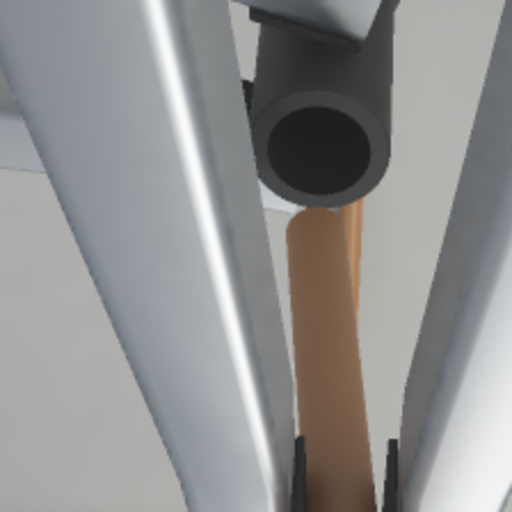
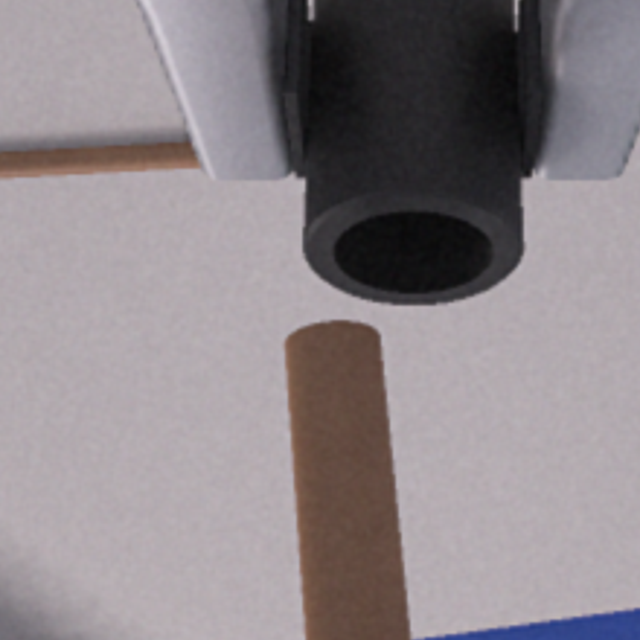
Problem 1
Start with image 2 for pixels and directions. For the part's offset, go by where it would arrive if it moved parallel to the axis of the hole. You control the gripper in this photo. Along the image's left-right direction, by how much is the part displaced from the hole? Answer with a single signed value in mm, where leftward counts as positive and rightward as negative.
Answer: +6.5 mm
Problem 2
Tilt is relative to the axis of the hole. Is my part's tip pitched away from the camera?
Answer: No.
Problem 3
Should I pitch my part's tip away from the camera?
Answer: Yes.
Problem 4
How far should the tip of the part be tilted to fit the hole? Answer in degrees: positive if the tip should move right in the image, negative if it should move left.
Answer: +6°
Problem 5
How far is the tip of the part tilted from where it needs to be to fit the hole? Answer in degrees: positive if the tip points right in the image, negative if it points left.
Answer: -6°
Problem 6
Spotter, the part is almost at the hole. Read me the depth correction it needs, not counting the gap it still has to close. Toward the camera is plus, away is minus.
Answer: +2.4 mm
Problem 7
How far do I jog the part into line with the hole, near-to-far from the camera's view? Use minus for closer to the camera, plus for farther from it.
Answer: -2.4 mm
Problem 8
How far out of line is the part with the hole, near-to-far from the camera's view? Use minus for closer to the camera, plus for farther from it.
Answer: +2.4 mm
